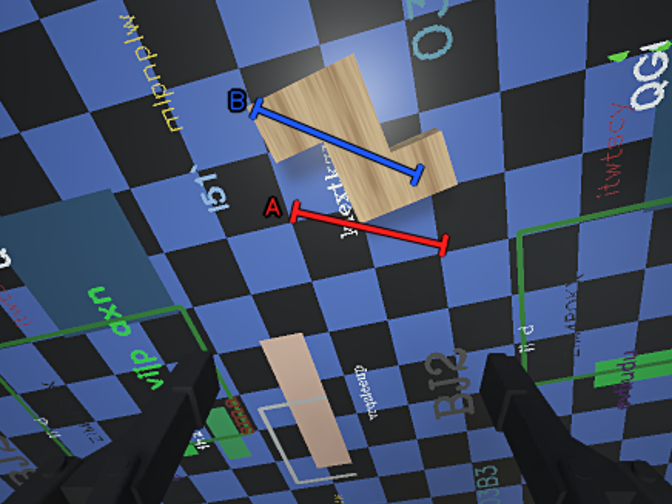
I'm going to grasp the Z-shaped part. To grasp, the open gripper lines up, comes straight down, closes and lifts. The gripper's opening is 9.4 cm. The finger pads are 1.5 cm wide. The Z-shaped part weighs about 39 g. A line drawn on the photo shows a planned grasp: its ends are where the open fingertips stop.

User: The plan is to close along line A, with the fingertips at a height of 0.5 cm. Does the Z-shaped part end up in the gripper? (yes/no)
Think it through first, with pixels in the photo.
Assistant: Open fingertips: [294, 211] and [443, 245]
Way in: clear.
The fingers overlap it by 1.2 cm from their tips.
They only catch its edge, so the first finger pushes it aside.
Answer: no
